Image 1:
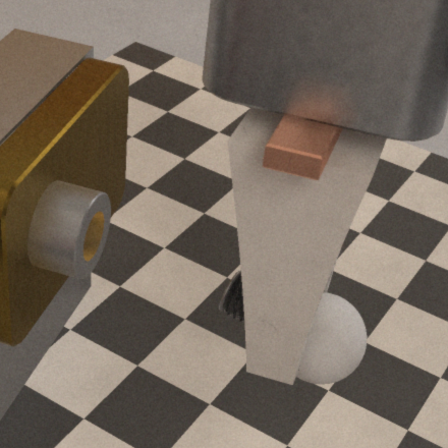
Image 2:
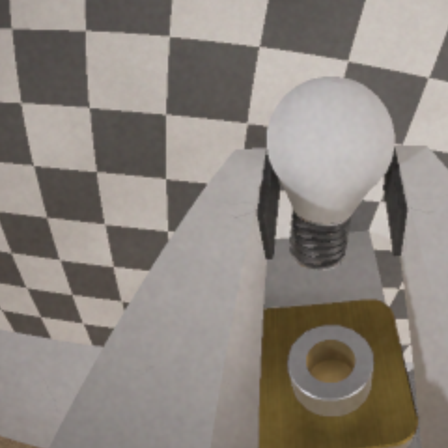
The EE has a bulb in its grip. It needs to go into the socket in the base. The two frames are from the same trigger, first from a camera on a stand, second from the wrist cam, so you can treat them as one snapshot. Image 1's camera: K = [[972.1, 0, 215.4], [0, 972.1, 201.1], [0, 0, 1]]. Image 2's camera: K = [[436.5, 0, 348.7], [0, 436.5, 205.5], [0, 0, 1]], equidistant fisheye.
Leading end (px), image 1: [229, 290]
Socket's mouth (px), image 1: [93, 236]
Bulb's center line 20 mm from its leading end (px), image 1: [289, 321]
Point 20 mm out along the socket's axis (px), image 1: [156, 253]
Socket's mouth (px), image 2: [330, 360]
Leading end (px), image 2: [317, 253]
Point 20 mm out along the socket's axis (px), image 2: [328, 328]
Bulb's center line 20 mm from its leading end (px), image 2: [325, 182]
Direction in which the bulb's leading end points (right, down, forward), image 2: [-0.13, 0.83, 0.54]
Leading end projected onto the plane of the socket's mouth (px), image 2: [323, 340]
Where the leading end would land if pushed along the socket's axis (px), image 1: [95, 253]
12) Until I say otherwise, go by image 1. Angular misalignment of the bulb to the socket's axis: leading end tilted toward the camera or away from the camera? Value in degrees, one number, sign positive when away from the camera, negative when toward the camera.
1
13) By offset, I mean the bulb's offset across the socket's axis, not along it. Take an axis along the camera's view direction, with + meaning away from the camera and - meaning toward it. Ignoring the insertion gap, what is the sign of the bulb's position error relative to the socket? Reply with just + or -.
+
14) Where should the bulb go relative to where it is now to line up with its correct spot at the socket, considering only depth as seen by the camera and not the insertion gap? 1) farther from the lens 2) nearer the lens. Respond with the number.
2
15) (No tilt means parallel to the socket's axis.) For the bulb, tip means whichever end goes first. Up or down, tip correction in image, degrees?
Down 12°
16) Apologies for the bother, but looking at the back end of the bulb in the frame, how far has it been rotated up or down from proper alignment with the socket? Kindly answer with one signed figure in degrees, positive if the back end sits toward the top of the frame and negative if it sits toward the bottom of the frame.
-12°
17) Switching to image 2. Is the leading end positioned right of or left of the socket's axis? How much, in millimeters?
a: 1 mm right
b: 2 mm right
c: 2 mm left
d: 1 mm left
c
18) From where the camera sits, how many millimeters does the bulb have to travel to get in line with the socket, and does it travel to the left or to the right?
2 mm, to the right
